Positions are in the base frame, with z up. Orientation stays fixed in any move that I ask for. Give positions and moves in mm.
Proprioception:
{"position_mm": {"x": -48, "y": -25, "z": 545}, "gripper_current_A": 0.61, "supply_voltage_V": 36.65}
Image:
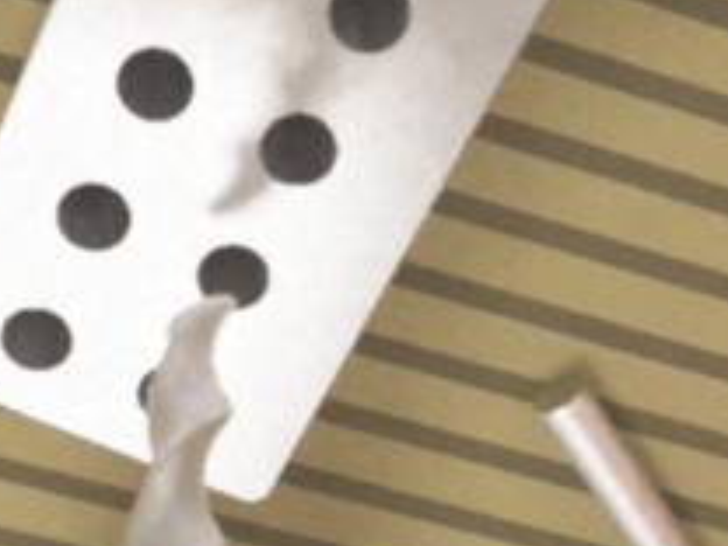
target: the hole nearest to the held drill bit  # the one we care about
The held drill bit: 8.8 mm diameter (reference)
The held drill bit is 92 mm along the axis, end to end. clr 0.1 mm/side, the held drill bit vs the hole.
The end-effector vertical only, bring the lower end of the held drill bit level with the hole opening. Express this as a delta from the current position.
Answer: {"x": 0, "y": 0, "z": -17}

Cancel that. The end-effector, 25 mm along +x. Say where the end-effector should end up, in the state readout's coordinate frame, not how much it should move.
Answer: {"x": -23, "y": -25, "z": 545}
